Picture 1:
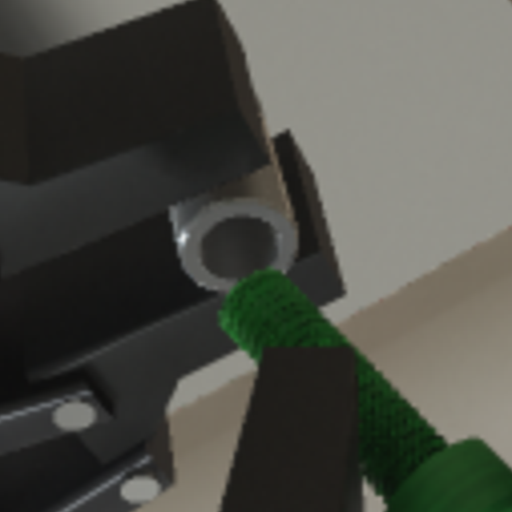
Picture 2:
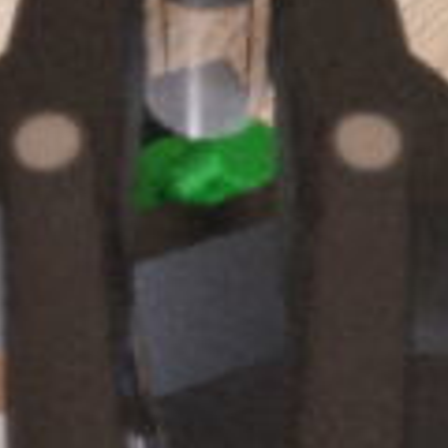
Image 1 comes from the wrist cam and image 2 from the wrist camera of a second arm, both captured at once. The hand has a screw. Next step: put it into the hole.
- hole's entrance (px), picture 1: (239, 248)
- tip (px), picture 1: (251, 299)
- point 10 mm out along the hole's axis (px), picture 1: (254, 310)
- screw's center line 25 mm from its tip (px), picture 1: (417, 473)
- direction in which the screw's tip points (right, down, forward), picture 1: [-0.65, -0.64, 0.40]
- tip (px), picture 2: (248, 149)
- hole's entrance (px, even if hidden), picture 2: (207, 87)
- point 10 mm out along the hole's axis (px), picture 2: (207, 141)
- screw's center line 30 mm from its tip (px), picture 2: (173, 187)
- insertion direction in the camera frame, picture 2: [0.00, -0.68, -0.73]
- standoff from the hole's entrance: 13 mm
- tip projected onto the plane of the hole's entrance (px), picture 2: (251, 77)
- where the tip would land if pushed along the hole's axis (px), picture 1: (231, 214)
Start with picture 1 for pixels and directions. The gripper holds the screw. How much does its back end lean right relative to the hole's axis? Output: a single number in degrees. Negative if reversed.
25
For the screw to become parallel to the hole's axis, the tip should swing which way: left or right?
right
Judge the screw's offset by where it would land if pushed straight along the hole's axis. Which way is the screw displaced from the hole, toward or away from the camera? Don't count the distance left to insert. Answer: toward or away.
toward
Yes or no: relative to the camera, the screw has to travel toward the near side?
No
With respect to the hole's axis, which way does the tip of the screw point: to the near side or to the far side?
near side
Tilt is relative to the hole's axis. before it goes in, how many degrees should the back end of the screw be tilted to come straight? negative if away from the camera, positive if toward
+12°
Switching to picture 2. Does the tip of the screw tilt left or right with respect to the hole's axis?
right
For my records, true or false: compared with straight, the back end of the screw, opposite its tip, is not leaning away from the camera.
False
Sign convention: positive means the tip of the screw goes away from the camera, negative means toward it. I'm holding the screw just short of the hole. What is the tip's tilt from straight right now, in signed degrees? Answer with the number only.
-22
